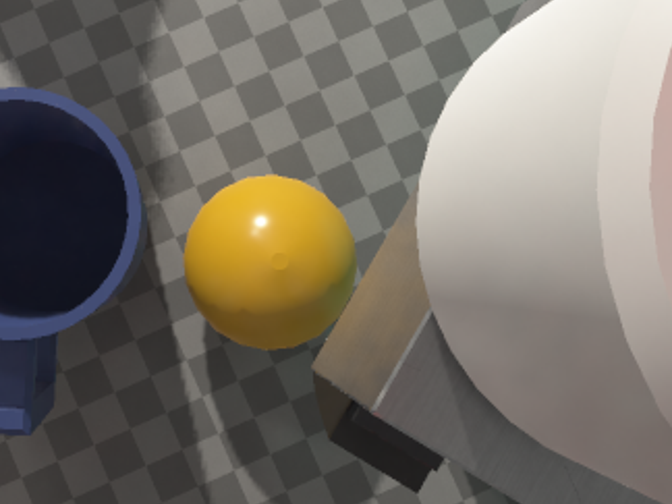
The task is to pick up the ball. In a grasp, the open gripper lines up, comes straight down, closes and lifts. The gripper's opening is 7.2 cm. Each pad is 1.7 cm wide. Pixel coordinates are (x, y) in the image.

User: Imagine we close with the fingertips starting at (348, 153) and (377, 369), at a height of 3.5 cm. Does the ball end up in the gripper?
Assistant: No
